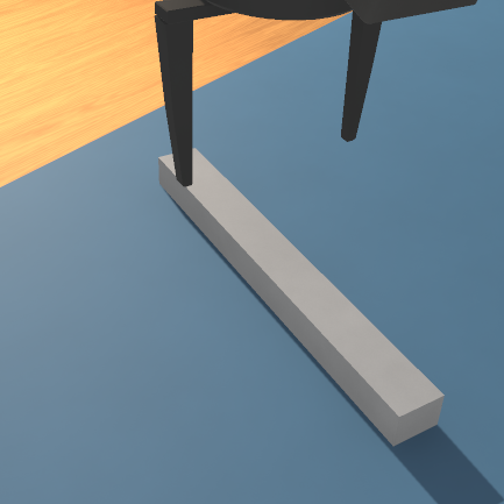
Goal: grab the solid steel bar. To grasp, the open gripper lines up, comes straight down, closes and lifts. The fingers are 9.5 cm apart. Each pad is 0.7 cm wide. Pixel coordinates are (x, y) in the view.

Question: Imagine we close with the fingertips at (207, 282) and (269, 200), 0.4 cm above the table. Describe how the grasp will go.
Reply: It swings in the fingers, since they grip too far from its center of mass.
